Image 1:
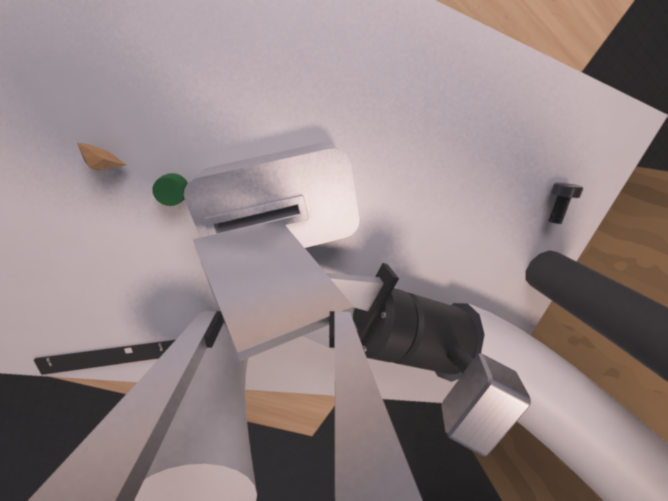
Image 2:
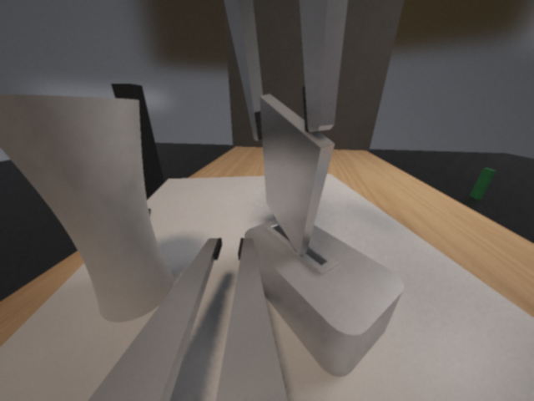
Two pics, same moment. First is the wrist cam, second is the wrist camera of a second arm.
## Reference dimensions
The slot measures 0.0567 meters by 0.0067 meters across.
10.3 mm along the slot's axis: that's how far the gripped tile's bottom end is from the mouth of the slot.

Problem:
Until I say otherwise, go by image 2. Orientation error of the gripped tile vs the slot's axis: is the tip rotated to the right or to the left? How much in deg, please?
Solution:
1 degree left

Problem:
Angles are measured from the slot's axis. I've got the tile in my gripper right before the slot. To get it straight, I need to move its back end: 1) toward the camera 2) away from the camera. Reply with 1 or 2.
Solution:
2

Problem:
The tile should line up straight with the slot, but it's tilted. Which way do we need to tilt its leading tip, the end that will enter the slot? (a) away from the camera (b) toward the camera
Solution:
b

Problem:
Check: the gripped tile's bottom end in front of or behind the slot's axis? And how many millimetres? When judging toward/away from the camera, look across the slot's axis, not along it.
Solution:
6.6 mm behind

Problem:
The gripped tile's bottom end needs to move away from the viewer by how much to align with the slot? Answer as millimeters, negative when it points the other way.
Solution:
-6.6

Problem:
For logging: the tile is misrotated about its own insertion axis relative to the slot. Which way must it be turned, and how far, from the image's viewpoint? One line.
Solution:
counterclockwise 10 degrees

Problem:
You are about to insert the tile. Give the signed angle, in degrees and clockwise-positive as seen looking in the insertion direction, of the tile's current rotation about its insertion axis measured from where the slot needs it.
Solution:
+10°
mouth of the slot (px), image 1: [257, 219]
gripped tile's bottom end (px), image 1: [240, 232]
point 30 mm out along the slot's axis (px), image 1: [255, 235]
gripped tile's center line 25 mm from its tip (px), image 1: [252, 253]
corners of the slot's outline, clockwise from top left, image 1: [213, 224], [297, 204], [299, 214], [217, 233]
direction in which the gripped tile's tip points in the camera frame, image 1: [-0.51, -0.53, 0.68]
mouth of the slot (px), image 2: [296, 241]
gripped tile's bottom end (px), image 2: [284, 225]
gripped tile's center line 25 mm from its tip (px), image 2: [285, 205]
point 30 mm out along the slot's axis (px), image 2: [299, 208]
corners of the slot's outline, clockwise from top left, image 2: [271, 226], [277, 224], [327, 260], [321, 264]
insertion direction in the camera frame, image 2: [-0.01, 0.90, 0.43]
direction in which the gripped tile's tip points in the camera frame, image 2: [0.04, 0.66, 0.75]
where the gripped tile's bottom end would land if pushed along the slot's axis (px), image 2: [283, 235]
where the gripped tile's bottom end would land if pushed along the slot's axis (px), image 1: [241, 227]

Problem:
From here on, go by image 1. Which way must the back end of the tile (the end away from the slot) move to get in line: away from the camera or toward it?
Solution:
Toward it
